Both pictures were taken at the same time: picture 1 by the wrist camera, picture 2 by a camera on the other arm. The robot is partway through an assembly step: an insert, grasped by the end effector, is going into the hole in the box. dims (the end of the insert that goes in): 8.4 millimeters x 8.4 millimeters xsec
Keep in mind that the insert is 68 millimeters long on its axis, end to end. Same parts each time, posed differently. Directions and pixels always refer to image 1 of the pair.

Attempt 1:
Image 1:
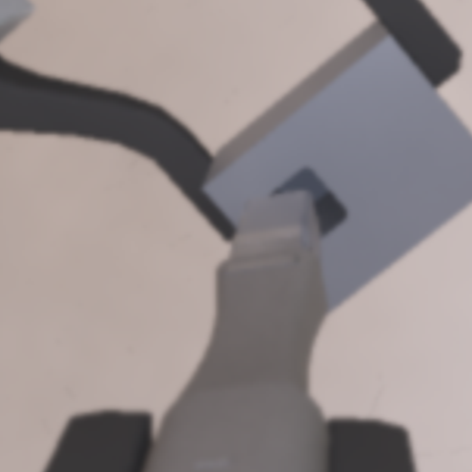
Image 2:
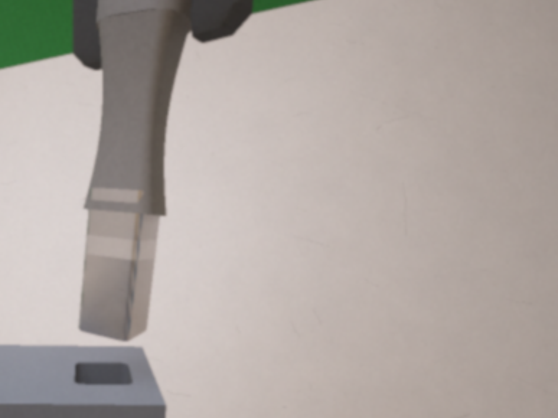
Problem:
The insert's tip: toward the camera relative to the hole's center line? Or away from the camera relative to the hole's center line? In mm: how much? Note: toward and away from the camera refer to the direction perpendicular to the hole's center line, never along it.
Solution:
toward, 0.6 mm

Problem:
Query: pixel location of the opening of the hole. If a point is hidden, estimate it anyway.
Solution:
(303, 210)

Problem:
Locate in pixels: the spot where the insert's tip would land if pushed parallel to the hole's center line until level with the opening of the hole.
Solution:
(285, 205)

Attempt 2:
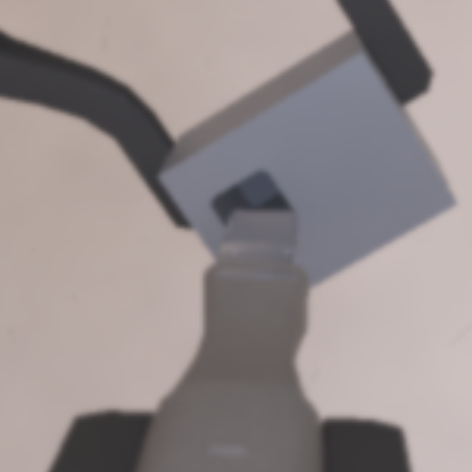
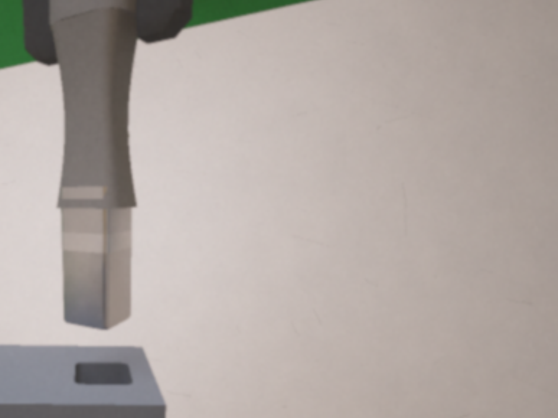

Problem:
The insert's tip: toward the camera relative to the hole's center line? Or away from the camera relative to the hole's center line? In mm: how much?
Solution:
away, 0.6 mm

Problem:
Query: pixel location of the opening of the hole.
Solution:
(254, 211)

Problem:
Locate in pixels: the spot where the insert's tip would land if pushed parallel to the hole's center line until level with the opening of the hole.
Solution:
(267, 218)

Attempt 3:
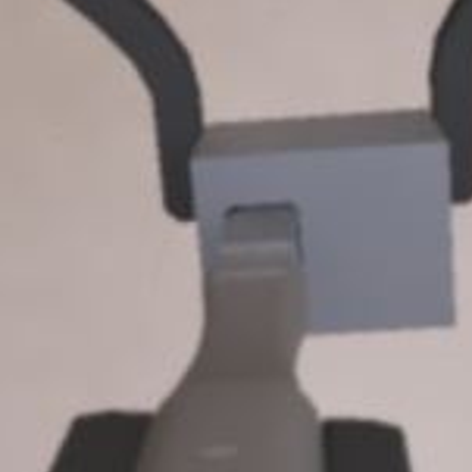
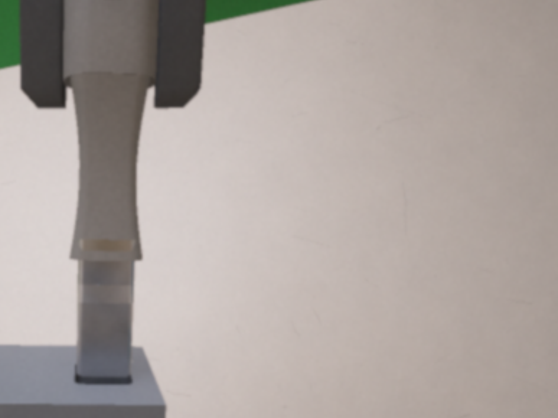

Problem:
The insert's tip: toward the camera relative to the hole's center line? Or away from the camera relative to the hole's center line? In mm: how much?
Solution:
away, 0.2 mm

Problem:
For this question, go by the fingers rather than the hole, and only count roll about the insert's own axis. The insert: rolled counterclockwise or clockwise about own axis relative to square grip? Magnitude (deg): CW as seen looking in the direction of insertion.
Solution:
counterclockwise, 5.7°

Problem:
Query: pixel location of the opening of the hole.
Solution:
(264, 238)

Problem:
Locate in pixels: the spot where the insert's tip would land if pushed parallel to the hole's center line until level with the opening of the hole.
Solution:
(264, 240)
